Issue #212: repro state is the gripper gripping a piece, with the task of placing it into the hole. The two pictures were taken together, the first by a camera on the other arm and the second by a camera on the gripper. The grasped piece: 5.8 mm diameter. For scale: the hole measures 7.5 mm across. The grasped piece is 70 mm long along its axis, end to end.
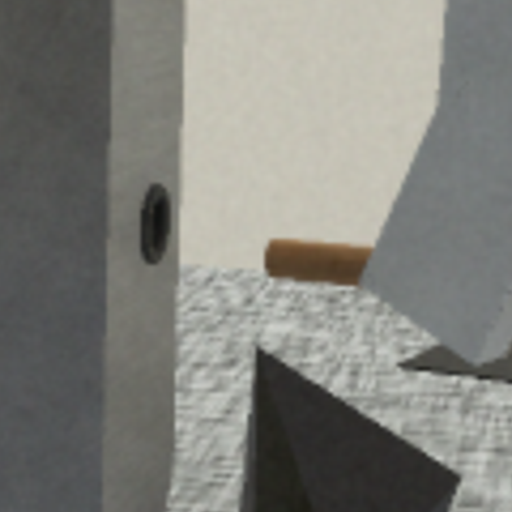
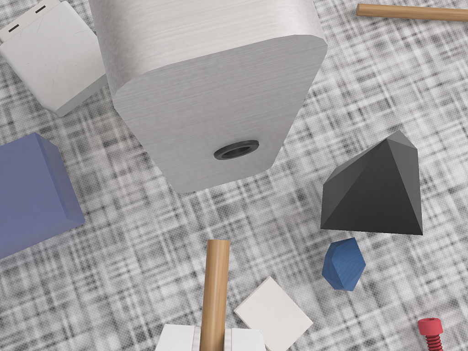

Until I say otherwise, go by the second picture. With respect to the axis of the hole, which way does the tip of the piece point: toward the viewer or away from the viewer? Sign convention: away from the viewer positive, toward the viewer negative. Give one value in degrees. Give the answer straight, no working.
4

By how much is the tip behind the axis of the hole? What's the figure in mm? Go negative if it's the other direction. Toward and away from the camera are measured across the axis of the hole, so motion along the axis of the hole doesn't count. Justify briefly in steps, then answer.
The second picture: tip at [218, 240], hole at [237, 152]
The first picture: tip at [275, 258], hole at [159, 224]
Let g be the gap along the axis, d the offset away from the second picture's camera, and s the offset to the right in the second picture
s ≈ -10.8 mm
In the second picture it looks 20.5 mm out along the axis: 0.98 g + 0.22 d + 0.01 s = 20.5
In the first picture it looks 3.5 mm across the axis (down is positive): 0.98 d - 0.22 s = 3.5
Solving: g = 20.8 mm, d = 1.1 mm
So: 1.1

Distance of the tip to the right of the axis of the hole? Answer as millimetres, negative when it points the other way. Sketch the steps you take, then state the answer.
Tip at [218, 240], hole at [237, 152]
Gap along the axis ≈ 20.9 mm
Pushed straight in, it lands at [198, 164]
Its miss has a component of 40.8 px to the left
Scale that way ≈ 3.77 px/mm
Offset = 40.8 / 3.77 = 10.8 mm
So: -10.8

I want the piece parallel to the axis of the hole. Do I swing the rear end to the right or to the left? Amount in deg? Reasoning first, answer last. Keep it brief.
Tip at [218, 240]
20 mm back along its center line: [213, 322]
If it were straight, that would be at [239, 318]
The difference has a component of 26.0 px to the left
At about 4.03 px/mm, that's 26.0 / 4.03 = 6.5 mm
Its rear end leans asin(6.5 / 20) = 19° that way, so its tip points to the right
So: 19° right
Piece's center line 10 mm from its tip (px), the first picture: [334, 263]
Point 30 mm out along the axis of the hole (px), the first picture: [354, 240]
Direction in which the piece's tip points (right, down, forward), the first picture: [-0.79, -0.04, 0.61]
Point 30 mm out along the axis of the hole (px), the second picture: [269, 264]
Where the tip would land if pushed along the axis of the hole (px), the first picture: [137, 246]

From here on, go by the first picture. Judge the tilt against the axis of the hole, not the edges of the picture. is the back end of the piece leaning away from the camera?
no

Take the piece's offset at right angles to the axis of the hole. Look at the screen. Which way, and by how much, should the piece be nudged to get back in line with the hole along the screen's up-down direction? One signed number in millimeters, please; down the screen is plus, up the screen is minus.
-3.6 mm

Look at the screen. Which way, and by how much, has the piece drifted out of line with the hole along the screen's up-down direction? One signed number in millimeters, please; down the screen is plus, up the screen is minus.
+3.6 mm
